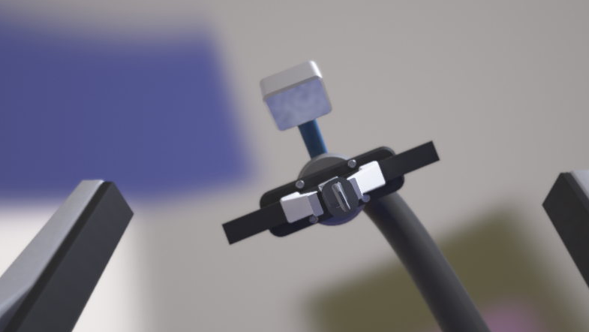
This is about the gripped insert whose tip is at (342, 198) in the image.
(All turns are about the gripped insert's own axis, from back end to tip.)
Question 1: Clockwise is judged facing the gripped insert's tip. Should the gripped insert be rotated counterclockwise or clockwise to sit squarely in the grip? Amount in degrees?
Clockwise, 4°
